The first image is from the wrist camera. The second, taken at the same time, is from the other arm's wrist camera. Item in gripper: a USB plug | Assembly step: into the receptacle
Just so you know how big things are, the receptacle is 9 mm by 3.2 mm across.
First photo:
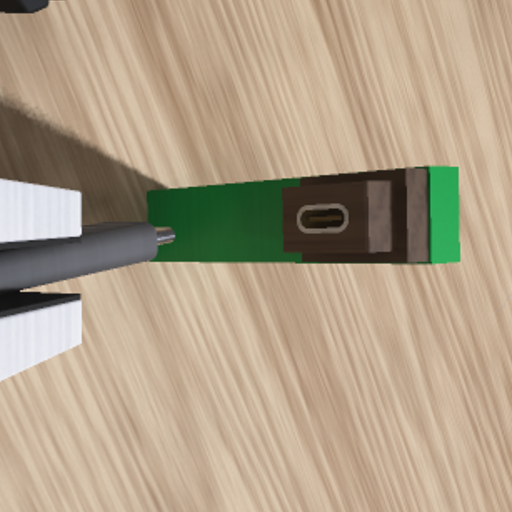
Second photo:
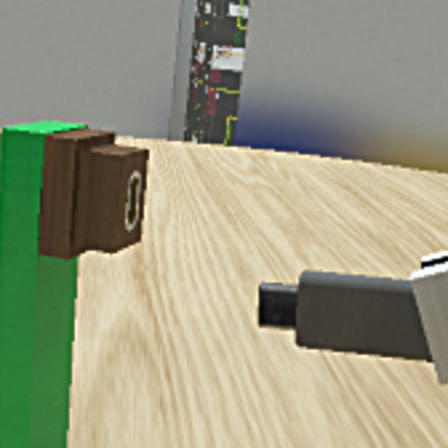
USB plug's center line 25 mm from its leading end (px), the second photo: x=402, y=319
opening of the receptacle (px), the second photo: x=132, y=200
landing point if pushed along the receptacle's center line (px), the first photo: x=256, y=231
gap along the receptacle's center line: 25 mm
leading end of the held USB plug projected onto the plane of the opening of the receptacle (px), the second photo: x=130, y=276
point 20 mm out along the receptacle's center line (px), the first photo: x=241, y=220
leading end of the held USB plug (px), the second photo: x=259, y=304
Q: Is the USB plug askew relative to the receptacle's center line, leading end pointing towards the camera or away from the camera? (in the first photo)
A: away
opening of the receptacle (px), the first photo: x=322, y=218
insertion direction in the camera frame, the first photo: [0.83, -0.04, 0.56]
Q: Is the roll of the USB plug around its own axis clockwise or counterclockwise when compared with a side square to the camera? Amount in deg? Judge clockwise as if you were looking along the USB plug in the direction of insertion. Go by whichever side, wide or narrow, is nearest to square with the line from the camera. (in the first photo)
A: clockwise, 9 degrees
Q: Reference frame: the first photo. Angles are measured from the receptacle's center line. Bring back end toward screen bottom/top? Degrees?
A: Toward screen top, 6°
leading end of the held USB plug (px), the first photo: x=157, y=234
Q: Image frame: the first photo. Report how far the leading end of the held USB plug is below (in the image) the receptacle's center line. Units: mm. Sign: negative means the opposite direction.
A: 2
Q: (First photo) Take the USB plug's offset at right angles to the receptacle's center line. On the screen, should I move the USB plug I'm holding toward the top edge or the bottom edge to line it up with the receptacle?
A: top
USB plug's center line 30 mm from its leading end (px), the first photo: x=22, y=262
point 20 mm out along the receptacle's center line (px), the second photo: x=240, y=220
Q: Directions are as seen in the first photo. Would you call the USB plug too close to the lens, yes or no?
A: No
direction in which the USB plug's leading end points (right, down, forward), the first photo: [0.76, -0.16, 0.63]
